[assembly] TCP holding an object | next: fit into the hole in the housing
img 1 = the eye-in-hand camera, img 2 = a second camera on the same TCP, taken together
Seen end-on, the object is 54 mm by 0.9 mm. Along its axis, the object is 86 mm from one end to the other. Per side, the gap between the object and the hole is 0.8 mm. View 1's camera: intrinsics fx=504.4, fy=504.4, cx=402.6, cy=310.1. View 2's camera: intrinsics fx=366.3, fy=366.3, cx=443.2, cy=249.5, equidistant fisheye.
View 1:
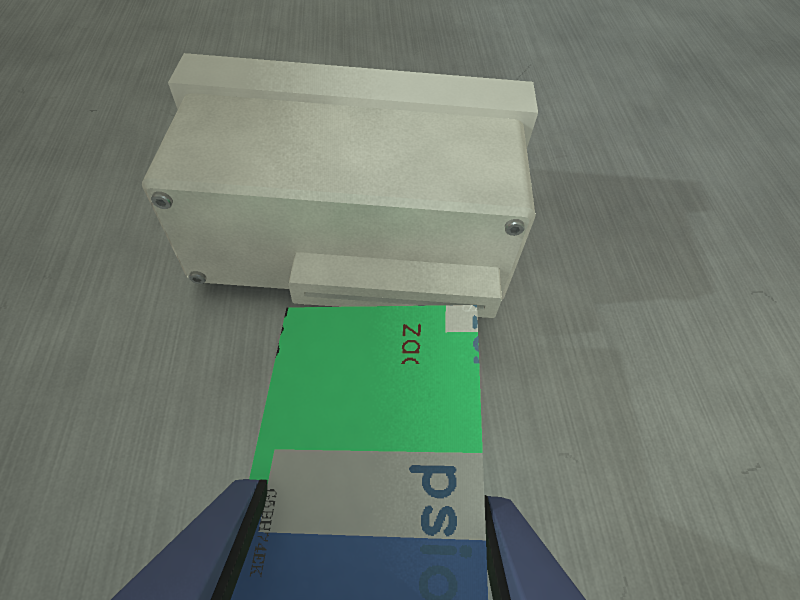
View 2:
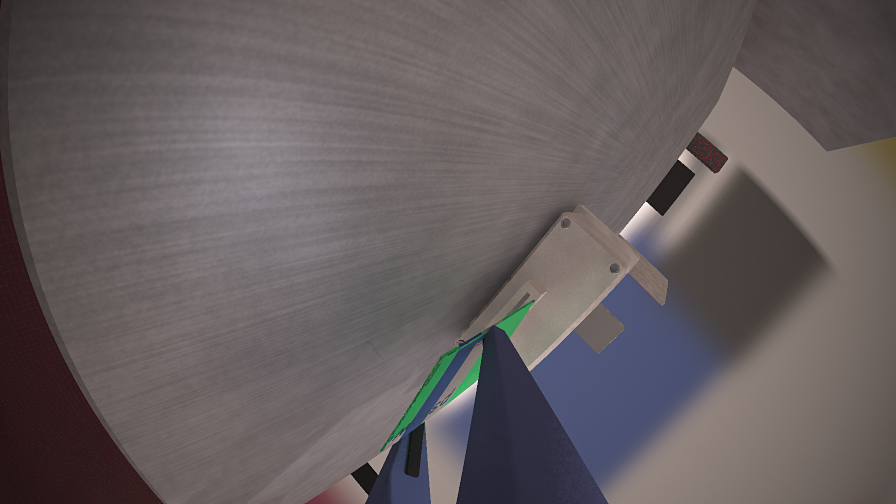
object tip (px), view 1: (380, 306)
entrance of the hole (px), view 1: (394, 300)
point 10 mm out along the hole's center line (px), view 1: (392, 328)
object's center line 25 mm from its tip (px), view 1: (372, 387)
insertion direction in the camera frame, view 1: [0.05, -0.83, 0.56]
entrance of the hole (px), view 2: (497, 328)
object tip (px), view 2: (507, 340)
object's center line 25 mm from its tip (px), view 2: (486, 355)
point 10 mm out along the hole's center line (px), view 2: (489, 333)
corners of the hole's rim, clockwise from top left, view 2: (527, 291), (530, 295), (469, 359), (467, 356)
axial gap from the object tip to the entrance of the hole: 8.9 mm
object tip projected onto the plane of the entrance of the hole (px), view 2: (513, 335)
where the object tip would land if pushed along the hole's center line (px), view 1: (382, 281)
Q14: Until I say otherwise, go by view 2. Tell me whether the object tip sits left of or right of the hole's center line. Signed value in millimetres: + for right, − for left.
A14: 9.8
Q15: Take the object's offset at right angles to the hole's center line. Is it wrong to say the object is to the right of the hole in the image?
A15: No
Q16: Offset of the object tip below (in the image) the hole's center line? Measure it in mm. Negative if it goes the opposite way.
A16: 2.8
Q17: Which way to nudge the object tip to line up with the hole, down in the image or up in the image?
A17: up
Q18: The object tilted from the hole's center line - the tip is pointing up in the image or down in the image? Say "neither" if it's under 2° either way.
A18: neither
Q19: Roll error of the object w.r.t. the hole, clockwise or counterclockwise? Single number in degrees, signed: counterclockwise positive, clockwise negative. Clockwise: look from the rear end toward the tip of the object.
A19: 9
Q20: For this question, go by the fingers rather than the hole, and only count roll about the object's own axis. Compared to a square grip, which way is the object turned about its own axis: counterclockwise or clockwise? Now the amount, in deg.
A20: 10° counterclockwise
